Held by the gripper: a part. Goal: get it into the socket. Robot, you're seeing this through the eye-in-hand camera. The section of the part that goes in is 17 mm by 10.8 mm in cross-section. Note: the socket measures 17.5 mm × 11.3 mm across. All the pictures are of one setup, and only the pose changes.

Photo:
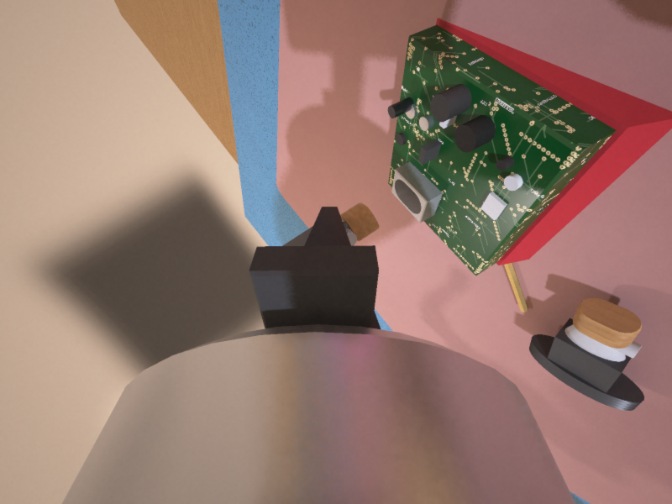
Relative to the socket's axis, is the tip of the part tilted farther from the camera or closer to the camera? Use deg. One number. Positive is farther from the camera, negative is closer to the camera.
-12
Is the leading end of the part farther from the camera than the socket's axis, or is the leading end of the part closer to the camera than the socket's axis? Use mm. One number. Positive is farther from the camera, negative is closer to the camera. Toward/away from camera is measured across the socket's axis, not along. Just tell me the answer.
-1.8

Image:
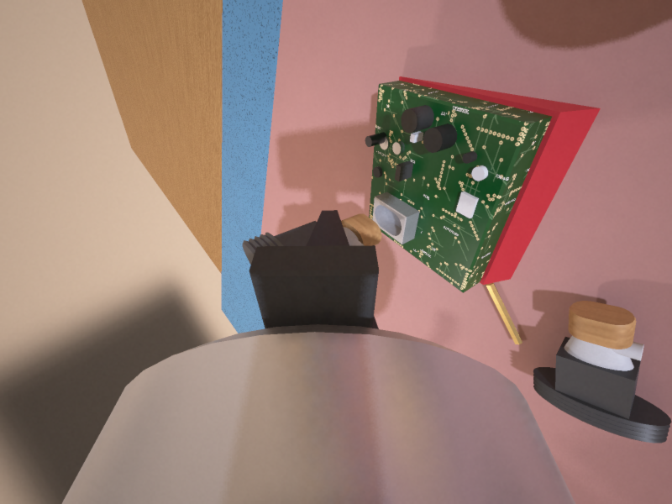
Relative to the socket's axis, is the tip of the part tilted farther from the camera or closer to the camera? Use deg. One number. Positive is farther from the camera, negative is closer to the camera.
0
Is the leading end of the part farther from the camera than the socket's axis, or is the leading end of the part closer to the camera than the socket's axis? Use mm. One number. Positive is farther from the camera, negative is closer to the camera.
0.0

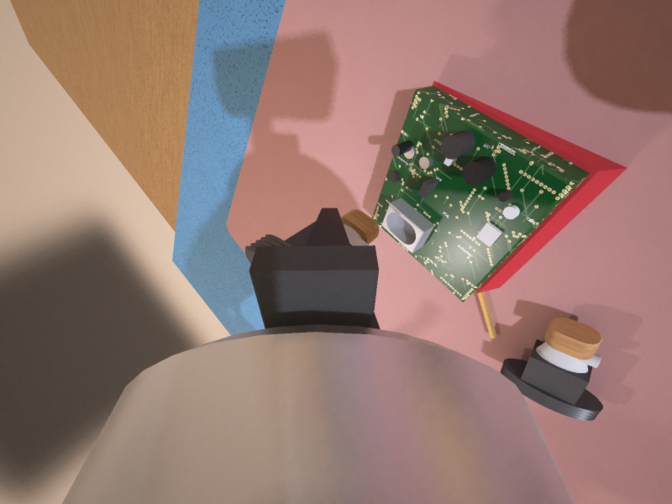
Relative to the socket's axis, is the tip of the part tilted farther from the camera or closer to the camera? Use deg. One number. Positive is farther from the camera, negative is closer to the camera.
9
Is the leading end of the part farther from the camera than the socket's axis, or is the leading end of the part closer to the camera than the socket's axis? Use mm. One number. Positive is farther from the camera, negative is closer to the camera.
5.2

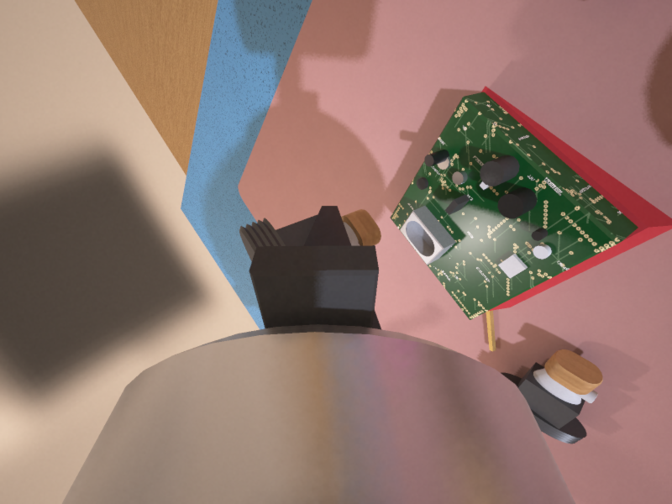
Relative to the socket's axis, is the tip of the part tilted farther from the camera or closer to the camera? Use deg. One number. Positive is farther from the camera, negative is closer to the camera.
0
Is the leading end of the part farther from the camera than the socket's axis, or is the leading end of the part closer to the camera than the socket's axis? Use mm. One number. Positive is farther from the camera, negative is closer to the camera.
6.1

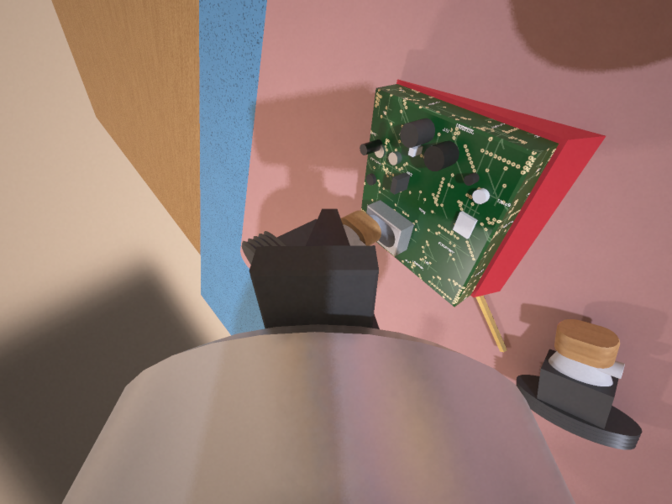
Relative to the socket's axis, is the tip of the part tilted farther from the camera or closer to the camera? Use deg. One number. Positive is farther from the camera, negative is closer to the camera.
3
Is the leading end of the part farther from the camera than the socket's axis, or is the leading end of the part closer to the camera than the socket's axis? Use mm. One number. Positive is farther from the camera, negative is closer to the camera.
2.6

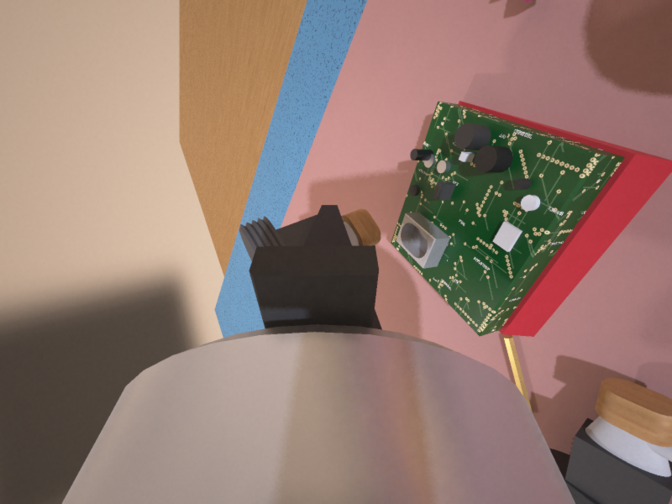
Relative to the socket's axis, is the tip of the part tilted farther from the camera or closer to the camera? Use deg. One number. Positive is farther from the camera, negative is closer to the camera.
2
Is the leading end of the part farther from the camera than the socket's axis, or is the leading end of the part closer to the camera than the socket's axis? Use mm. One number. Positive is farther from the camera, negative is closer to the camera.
10.7

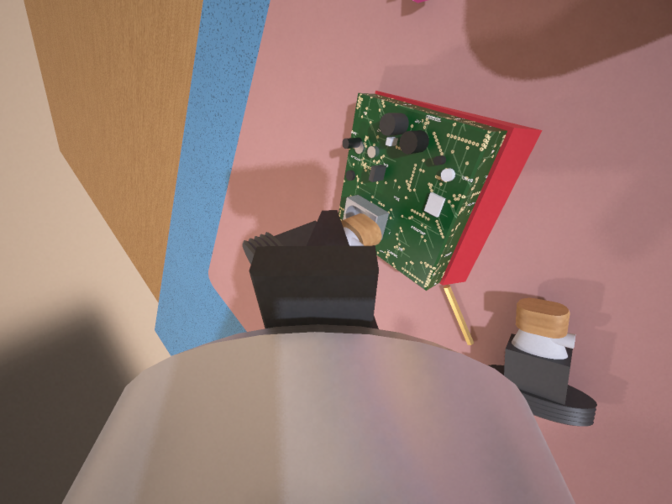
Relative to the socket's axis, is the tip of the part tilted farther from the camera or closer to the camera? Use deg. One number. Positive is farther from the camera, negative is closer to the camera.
-11
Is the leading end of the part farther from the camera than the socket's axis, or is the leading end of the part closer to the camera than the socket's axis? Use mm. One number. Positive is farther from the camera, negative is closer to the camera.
-9.9

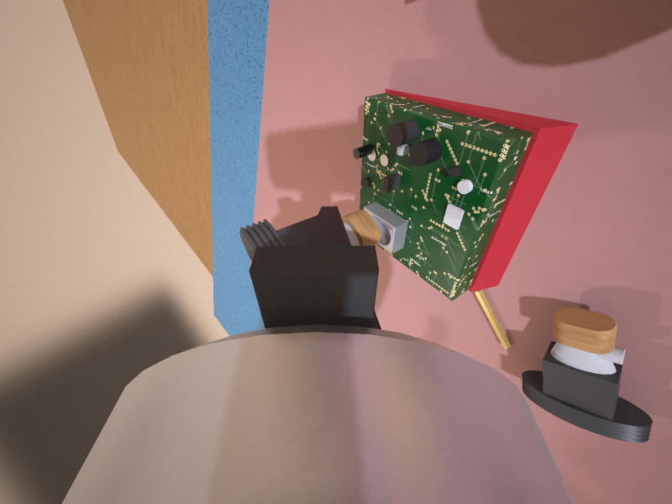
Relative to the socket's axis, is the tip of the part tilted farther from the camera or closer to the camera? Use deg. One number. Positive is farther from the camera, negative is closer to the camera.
0
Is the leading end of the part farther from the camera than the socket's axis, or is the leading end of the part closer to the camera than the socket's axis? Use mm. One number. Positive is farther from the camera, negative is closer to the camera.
-4.0
